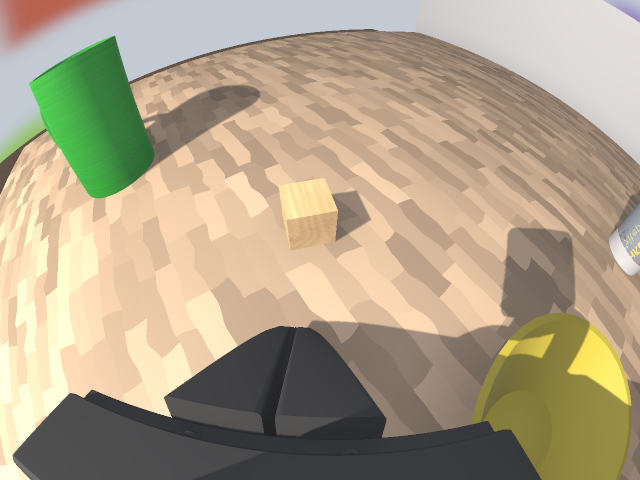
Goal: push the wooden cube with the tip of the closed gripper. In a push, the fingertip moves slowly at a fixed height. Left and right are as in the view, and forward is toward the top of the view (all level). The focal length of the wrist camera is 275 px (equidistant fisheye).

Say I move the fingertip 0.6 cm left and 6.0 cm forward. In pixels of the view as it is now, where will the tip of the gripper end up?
(288, 223)

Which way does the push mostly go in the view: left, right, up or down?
up

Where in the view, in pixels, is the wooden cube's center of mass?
(307, 214)

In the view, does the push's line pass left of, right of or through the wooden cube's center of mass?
Left of it

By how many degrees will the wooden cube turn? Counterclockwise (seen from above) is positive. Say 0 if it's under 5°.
-25

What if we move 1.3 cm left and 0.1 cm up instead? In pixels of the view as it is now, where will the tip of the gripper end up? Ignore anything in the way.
(262, 333)

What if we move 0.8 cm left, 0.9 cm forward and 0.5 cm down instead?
(278, 320)

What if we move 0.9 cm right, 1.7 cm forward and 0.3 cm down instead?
(316, 302)
